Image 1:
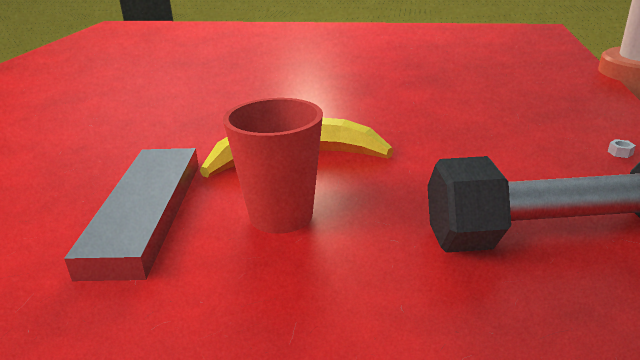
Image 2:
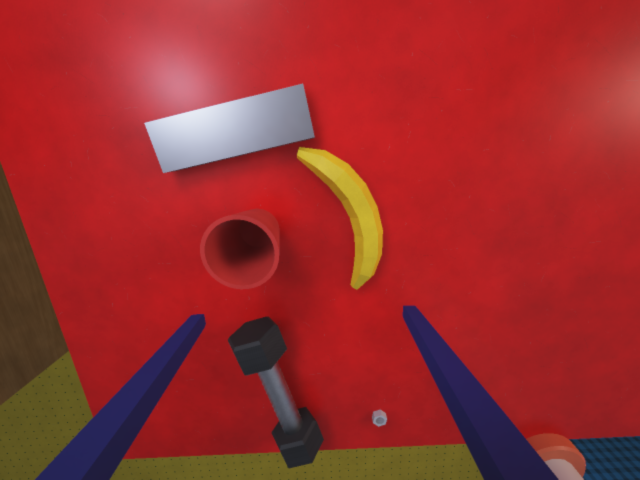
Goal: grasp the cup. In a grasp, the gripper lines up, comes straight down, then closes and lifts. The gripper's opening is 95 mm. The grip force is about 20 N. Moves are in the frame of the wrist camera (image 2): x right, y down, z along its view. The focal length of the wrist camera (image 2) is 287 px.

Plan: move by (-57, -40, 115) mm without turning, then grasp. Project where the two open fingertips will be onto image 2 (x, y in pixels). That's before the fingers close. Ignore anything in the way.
(192, 237) and (300, 233)

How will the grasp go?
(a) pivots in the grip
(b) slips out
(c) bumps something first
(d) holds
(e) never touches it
d
